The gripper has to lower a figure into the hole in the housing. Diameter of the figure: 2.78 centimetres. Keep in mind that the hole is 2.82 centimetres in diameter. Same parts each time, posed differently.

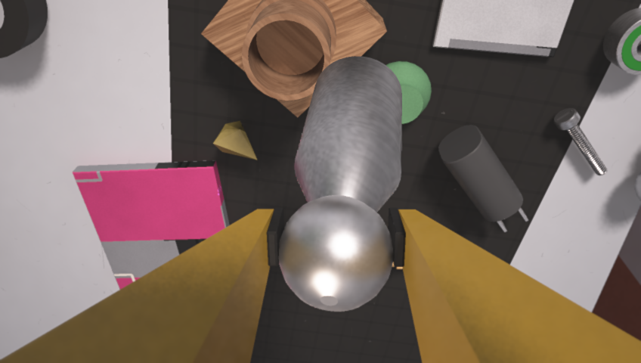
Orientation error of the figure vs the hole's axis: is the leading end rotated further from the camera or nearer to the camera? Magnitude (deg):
10° nearer

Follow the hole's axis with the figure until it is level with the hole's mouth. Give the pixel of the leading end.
(354, 64)

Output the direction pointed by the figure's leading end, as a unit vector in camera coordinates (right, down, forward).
[0.13, -0.66, 0.74]

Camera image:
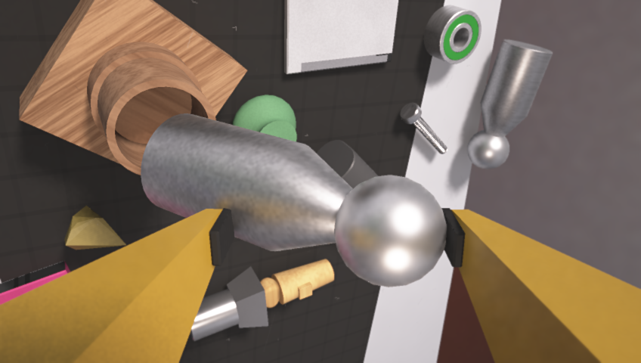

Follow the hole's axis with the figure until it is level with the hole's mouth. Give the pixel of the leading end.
(165, 137)

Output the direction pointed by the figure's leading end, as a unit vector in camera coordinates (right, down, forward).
[-0.87, -0.26, 0.43]

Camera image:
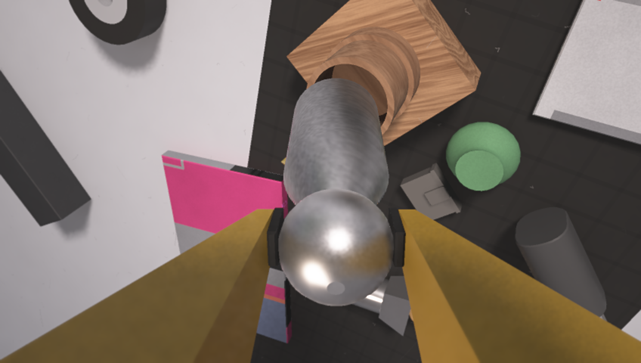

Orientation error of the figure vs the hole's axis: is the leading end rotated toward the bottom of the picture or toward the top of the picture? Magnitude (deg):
1° up

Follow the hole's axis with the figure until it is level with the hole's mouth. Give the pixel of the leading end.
(348, 103)

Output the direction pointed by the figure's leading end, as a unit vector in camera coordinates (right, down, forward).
[0.03, -0.54, 0.84]

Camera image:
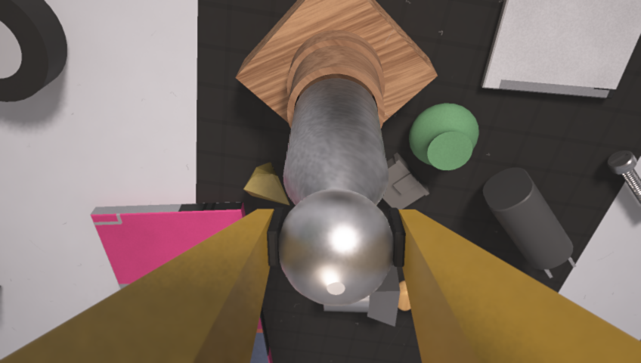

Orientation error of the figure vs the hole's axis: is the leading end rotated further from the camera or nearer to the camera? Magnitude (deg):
0°

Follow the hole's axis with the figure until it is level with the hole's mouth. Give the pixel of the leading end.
(335, 113)

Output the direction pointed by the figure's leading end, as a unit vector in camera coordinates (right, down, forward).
[0.03, -0.54, 0.84]

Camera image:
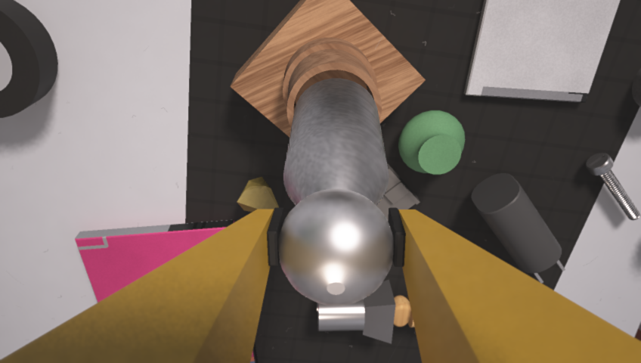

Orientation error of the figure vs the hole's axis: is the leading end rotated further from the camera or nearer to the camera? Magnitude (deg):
5° nearer

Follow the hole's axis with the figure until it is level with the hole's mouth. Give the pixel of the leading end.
(334, 110)

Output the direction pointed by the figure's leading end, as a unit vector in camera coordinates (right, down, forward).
[0.03, -0.54, 0.84]

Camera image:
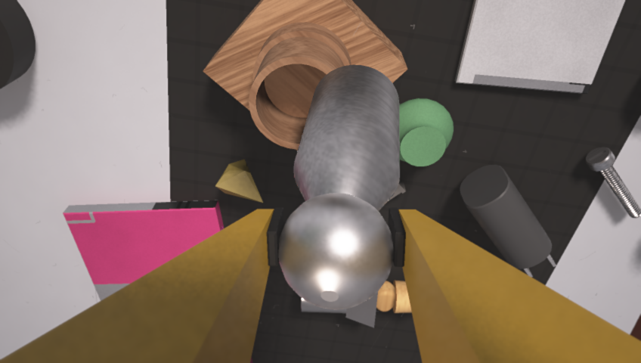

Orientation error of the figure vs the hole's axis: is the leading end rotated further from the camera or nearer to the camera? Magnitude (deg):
7° nearer

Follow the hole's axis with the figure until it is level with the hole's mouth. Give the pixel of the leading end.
(355, 101)

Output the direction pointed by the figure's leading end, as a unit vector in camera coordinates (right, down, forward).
[0.12, -0.62, 0.78]

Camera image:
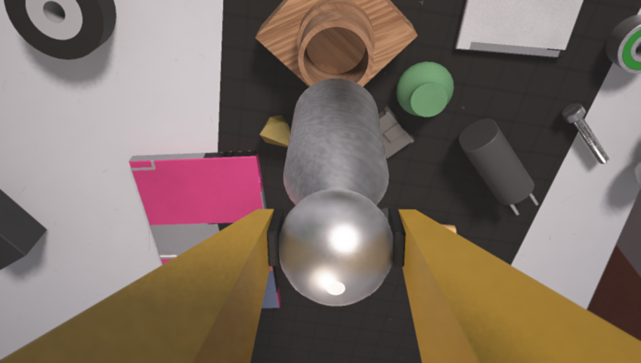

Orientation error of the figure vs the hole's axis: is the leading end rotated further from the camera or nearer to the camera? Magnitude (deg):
0°

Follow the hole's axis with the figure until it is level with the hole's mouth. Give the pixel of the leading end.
(335, 59)

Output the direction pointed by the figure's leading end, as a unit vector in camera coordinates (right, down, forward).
[0.03, -0.54, 0.84]
